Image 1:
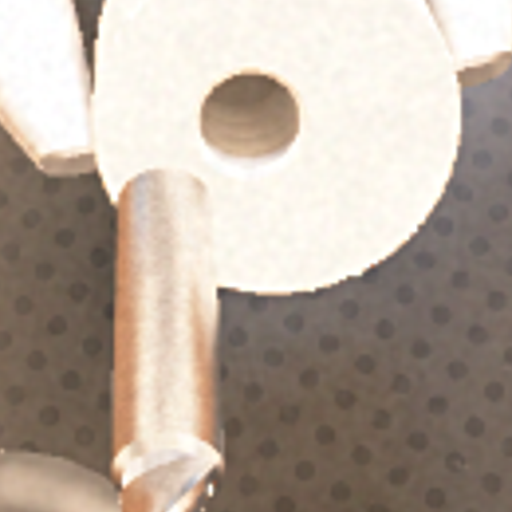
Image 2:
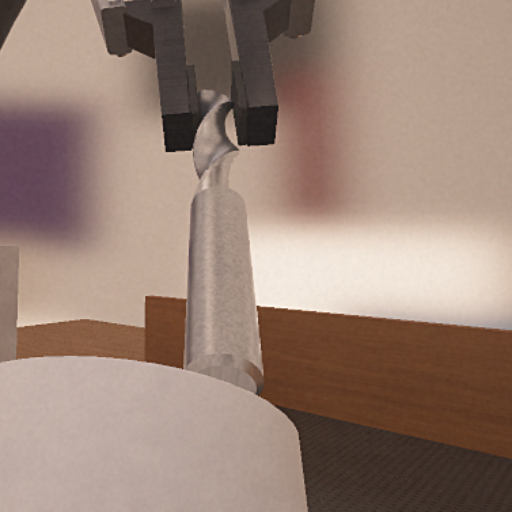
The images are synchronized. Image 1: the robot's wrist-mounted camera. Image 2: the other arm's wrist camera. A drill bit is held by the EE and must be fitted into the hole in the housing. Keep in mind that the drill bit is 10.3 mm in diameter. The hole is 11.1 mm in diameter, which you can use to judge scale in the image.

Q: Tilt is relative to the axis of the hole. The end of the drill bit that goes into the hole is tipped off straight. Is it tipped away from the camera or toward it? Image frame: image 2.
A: toward

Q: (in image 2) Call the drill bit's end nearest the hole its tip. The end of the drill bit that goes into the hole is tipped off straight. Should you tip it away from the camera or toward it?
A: away

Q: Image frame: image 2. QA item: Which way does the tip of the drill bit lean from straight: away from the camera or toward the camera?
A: The tip leans 17° toward the camera.

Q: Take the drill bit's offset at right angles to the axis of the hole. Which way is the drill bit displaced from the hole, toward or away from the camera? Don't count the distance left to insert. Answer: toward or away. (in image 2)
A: away

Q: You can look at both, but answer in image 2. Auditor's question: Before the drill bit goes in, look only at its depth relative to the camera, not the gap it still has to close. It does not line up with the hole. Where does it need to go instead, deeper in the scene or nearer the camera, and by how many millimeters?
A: Nearer the camera, 5 mm

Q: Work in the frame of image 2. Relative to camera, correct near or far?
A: Near

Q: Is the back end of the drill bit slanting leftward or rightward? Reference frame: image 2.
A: It slants rightward.

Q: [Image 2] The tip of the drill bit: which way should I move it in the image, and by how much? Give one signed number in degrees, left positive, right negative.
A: -2°

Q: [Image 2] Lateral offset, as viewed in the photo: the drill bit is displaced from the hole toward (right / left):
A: Right

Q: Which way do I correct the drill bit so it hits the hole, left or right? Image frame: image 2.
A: left

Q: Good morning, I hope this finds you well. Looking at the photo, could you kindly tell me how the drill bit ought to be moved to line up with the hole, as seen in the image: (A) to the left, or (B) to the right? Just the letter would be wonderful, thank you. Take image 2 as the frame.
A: A
